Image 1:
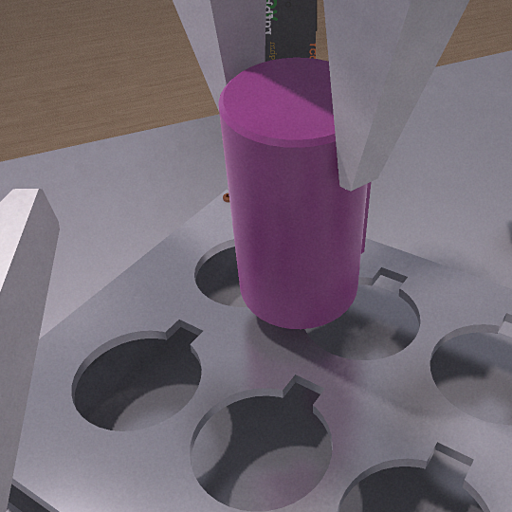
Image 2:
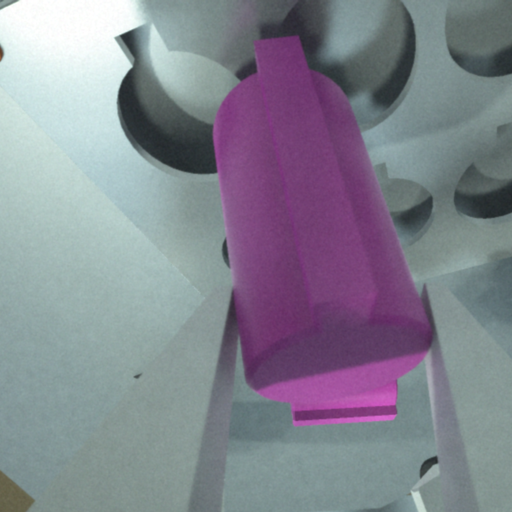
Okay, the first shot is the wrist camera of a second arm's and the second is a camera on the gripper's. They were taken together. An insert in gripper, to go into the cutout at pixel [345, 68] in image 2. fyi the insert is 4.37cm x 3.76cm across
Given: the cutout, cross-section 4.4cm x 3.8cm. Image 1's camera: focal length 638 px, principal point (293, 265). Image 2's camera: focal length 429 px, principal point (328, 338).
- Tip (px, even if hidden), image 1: (298, 284)
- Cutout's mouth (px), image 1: (360, 315)
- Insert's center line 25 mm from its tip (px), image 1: (298, 228)
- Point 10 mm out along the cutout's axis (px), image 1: (362, 292)
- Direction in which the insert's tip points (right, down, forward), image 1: [0.01, 0.67, 0.74]
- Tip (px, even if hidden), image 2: (285, 135)
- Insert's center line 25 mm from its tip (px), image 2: (301, 204)
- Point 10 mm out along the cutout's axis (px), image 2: (350, 90)
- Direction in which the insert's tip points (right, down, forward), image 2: [-0.21, -0.88, 0.44]
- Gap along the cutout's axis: 9.2 mm
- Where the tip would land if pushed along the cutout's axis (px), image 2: (283, 114)
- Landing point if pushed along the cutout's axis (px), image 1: (299, 305)

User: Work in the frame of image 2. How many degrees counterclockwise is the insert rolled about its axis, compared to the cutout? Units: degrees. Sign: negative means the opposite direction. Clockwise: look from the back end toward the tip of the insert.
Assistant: -16

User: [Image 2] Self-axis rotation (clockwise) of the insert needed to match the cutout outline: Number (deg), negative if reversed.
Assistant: -16

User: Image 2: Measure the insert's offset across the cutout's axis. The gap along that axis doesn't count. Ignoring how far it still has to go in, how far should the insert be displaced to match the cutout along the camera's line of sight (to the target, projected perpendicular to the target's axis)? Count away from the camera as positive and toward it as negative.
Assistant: -9.1 mm

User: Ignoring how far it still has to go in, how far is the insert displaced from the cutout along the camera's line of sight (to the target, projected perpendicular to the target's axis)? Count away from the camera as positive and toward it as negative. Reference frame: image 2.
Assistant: +9.1 mm

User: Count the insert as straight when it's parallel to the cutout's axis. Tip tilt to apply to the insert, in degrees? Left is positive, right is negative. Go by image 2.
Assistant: -5°

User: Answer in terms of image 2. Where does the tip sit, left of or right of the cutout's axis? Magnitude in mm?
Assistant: 18.3 mm left

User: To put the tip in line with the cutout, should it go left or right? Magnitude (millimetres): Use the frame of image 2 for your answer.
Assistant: 18.3 mm right

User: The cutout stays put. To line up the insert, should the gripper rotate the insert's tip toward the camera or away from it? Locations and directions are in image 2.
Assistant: Rotate the tip 5° away from the camera.

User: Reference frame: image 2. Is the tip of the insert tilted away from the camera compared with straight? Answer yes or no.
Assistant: no
